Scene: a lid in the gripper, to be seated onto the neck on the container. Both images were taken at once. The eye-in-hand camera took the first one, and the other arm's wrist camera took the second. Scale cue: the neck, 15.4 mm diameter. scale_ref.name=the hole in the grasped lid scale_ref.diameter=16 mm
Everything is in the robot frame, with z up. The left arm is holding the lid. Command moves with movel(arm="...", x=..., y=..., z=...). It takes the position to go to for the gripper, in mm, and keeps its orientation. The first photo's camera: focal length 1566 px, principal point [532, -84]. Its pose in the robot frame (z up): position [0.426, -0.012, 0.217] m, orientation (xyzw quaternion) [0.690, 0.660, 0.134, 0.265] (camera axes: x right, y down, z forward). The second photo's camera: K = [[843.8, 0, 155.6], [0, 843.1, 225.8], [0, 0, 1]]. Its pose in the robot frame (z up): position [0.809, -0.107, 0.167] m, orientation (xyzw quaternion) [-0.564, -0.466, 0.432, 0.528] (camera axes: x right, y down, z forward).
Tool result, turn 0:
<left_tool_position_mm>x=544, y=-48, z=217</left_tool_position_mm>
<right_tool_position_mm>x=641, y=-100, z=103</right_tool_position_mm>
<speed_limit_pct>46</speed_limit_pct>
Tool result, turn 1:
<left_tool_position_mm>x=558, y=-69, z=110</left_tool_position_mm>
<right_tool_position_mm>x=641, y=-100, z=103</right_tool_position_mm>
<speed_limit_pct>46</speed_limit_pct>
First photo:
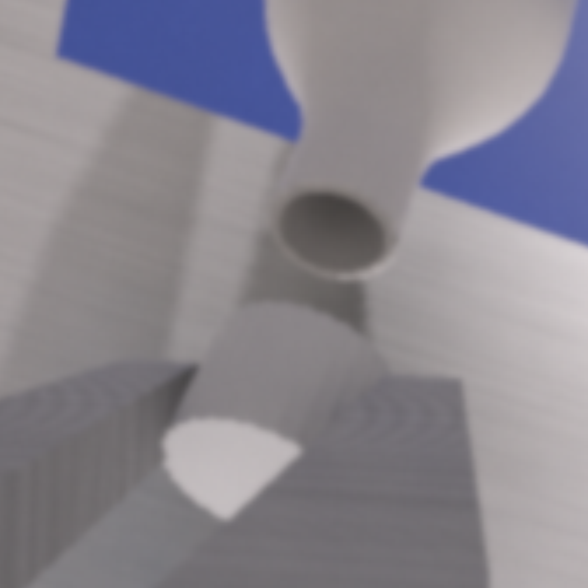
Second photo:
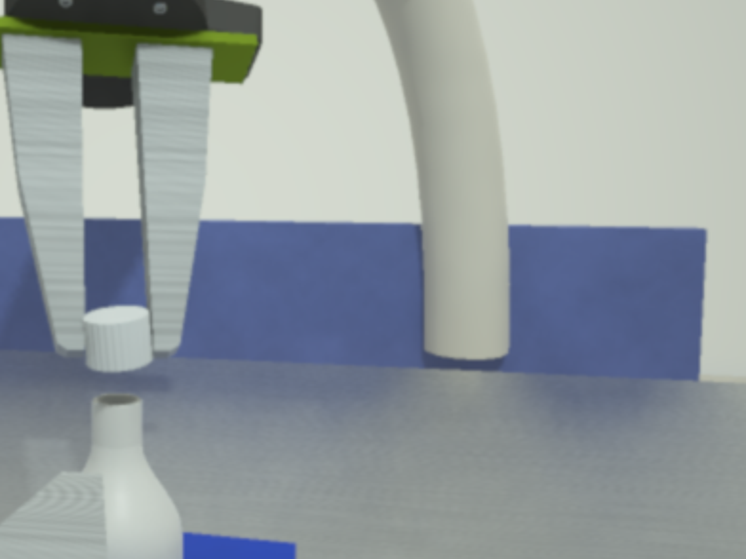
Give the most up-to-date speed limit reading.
46%
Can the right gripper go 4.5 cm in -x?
movel(arm="right", x=596, y=-100, z=103)
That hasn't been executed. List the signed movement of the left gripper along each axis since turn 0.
x=14, y=-21, z=-107
